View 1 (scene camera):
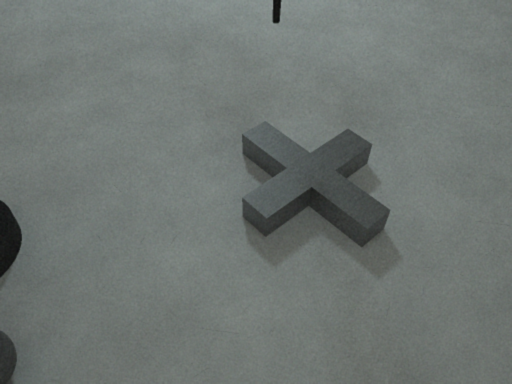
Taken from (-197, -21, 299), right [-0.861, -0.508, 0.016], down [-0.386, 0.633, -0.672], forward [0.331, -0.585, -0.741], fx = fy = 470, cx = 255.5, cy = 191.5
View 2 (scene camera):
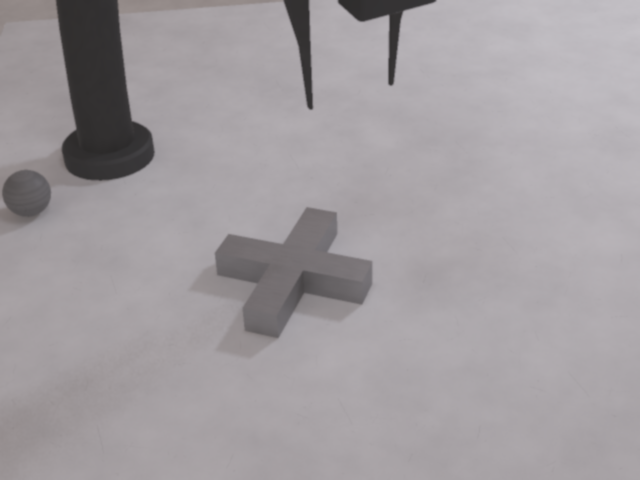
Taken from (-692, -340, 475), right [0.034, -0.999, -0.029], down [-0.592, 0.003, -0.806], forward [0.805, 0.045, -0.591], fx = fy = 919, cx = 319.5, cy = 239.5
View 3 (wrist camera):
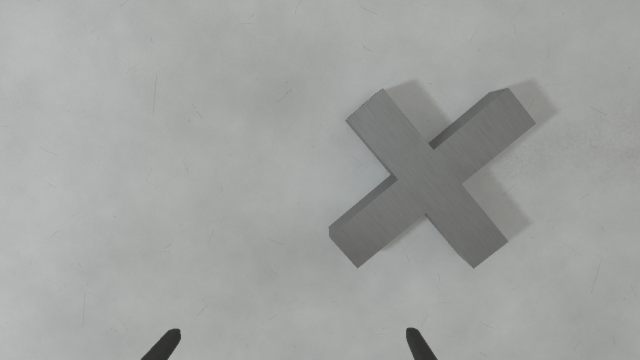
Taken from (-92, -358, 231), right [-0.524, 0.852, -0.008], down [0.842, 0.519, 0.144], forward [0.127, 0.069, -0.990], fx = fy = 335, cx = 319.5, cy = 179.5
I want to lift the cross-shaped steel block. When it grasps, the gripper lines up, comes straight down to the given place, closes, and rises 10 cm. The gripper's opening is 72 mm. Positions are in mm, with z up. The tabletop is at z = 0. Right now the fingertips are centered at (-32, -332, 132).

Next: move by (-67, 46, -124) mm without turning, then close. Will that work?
Yes
